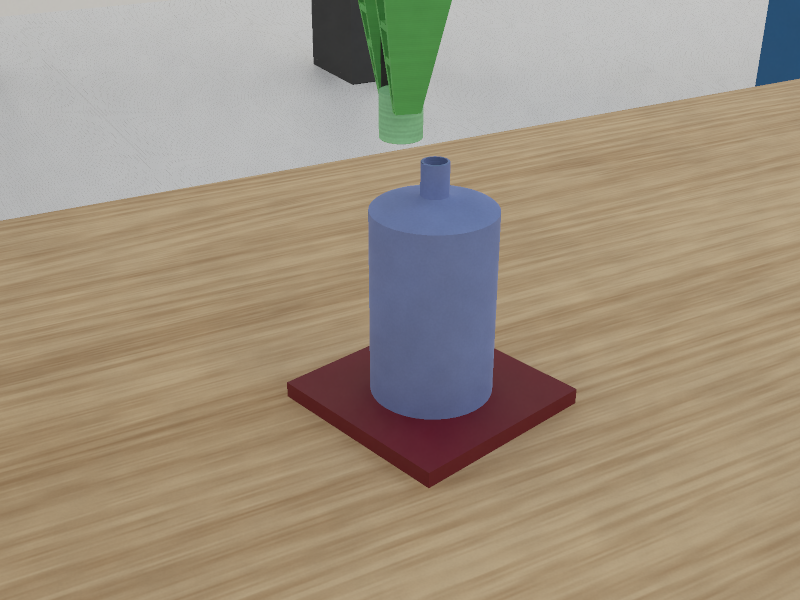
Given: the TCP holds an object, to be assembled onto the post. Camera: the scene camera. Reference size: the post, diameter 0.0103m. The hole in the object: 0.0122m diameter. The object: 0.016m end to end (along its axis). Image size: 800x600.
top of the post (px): (435, 161)
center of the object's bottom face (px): (400, 137)
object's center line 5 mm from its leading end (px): (401, 123)
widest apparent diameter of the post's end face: 30 px
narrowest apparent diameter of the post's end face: 10 px
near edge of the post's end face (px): (435, 166)
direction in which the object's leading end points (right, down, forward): [0.00, 0.89, 0.46]
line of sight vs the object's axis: 72°
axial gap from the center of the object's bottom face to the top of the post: 9 mm
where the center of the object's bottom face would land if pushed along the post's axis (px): (400, 163)
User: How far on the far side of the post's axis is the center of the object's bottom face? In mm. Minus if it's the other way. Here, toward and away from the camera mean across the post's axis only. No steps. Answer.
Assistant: -3
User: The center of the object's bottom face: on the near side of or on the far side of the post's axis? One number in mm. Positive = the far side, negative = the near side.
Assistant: -3
